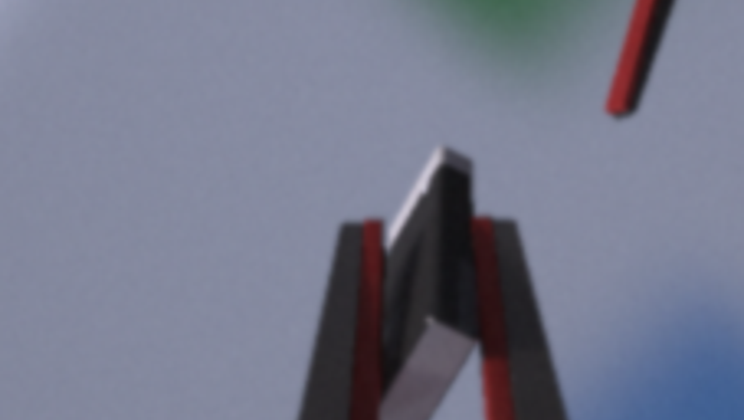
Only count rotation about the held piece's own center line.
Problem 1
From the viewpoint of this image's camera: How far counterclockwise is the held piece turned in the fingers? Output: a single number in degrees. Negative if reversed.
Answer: -29
